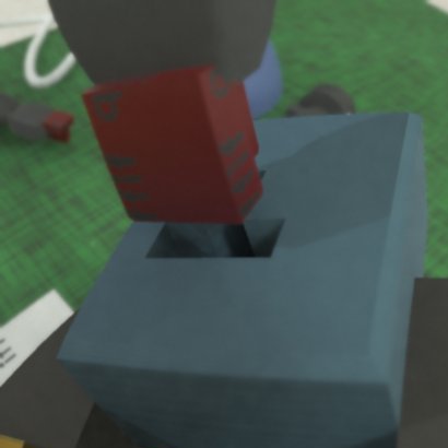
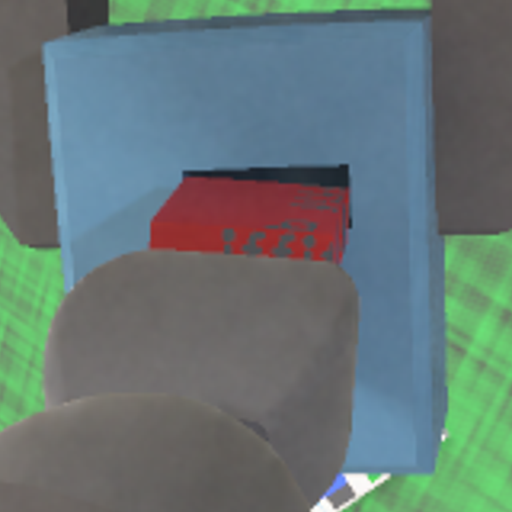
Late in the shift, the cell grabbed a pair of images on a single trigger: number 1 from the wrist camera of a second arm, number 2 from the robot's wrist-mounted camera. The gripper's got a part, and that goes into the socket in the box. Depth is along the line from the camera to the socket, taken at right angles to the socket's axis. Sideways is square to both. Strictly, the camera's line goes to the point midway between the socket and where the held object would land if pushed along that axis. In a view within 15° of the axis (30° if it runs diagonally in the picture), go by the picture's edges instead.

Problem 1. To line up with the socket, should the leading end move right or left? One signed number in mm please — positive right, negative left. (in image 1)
0
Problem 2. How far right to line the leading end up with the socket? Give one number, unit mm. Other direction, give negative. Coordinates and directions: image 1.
0
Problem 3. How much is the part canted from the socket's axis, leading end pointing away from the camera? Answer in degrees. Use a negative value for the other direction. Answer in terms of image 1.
-5
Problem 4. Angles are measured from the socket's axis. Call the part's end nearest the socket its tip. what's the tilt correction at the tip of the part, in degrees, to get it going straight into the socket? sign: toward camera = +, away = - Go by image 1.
-5°
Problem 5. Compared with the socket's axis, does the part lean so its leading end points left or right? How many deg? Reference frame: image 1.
left, 1°
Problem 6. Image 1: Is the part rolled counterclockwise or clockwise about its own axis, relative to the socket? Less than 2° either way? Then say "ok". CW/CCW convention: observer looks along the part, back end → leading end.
clockwise
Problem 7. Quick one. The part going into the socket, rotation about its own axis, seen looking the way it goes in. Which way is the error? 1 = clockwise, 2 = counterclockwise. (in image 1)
1
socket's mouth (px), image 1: (227, 210)
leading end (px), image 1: (216, 185)
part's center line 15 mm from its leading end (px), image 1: (174, 38)
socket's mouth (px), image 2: (269, 249)
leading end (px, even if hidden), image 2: (264, 258)
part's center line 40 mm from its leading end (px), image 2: (160, 471)
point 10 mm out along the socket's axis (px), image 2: (245, 278)
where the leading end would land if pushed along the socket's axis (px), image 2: (271, 249)
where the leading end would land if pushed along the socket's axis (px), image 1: (225, 210)
